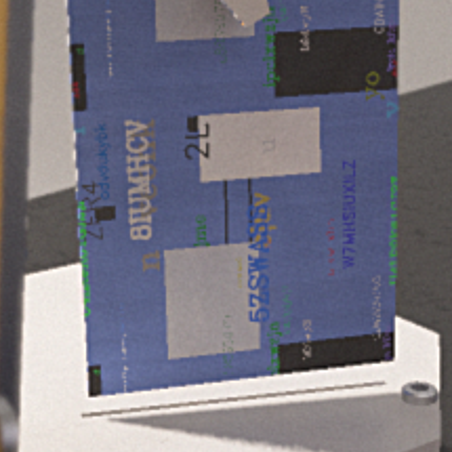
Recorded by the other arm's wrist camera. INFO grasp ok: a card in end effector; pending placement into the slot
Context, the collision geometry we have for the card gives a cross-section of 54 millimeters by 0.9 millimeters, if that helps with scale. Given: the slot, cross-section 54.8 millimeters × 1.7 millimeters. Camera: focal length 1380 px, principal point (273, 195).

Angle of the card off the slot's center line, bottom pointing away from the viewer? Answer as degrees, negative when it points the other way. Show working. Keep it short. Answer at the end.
If it were straight, the card would be seen about 66° from end-on
It's seen about 66° from end-on
Its top leans 66 - 66 = 0°
=> 0

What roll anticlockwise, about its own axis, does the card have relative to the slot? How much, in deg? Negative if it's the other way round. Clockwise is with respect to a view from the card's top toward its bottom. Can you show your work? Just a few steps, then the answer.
Across its bottom, its midline runs from (96, 396) to (386, 361)
Matched to the slot, that would run from (97, 397) to (385, 360)
So it's rolled about 2° clockwise
=> -2

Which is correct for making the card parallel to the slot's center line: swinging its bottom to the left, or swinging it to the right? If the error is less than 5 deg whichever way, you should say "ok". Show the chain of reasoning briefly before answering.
Bottom at (245, 378)
50 mm back along its center line: (239, 93)
If it were straight, that would be at (248, 93)
The difference has a component of 8.5 px to the left
At about 6.18 px/mm, that's 8.5 / 6.18 = 1.4 mm
Its top leans asin(1.4 / 50) = 2° that way, so its bottom points to the right
=> ok

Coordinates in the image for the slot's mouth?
(238, 398)

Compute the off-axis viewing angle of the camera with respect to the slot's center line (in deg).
65 deg

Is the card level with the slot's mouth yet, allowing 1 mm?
No

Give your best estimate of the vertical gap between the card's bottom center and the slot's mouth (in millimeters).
4.3 mm

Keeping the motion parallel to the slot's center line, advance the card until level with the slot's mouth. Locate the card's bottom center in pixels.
(245, 401)
